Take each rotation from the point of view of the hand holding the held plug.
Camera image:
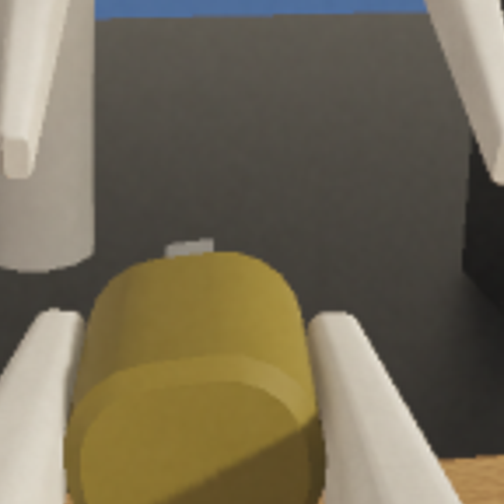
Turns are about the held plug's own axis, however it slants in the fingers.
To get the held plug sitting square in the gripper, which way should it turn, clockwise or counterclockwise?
clockwise
